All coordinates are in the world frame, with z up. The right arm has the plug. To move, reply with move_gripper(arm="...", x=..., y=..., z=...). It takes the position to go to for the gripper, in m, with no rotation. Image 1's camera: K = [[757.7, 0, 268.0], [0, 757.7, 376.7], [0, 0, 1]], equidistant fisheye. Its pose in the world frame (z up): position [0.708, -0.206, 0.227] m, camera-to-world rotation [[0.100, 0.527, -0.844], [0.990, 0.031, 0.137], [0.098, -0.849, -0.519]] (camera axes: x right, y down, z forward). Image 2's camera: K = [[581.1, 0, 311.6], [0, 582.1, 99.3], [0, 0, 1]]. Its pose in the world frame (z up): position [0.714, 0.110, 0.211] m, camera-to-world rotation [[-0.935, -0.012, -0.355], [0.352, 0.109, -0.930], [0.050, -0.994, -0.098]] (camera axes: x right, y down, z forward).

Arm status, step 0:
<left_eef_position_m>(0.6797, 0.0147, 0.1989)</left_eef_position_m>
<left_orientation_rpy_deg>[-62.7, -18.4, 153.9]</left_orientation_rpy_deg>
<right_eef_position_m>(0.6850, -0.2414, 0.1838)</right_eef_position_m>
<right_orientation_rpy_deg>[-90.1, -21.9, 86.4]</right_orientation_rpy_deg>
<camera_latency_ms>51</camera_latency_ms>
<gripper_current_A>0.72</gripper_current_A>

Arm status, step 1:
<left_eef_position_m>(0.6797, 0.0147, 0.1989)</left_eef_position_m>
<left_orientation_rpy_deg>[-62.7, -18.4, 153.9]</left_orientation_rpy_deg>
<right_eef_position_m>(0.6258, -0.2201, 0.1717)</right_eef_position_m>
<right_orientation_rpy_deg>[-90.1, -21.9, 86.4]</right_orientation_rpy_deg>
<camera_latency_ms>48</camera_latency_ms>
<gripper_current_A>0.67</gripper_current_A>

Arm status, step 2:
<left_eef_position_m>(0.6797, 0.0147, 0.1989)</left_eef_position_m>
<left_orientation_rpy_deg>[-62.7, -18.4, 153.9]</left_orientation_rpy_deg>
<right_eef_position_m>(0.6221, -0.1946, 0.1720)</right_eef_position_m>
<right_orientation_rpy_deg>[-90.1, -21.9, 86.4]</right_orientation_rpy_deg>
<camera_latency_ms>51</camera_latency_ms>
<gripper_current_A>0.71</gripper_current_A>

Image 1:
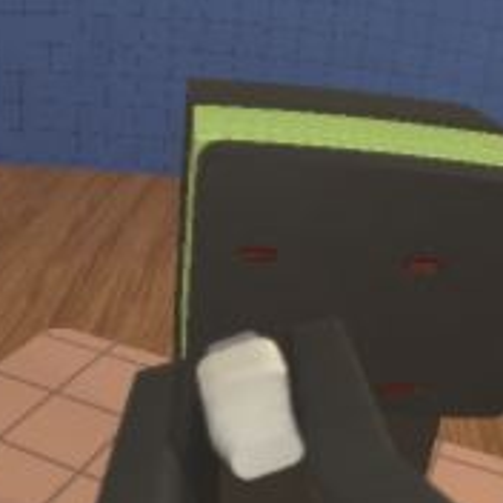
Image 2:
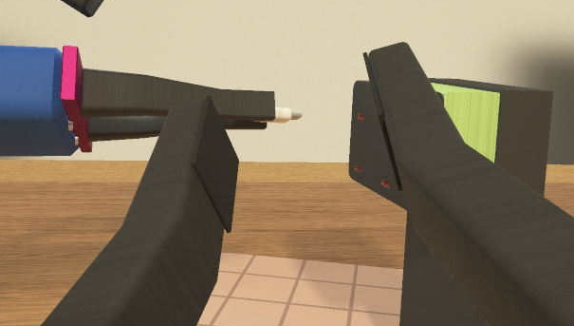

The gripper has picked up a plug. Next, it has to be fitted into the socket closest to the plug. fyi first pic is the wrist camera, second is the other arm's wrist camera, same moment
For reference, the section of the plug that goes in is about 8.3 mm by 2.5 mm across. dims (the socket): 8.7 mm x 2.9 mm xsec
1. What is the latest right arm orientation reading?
[-90.1, -21.9, 86.4]
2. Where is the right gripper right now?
(0.6221, -0.1946, 0.1720)
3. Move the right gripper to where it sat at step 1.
move_gripper(arm="right", x=0.6258, y=-0.2201, z=0.1717)
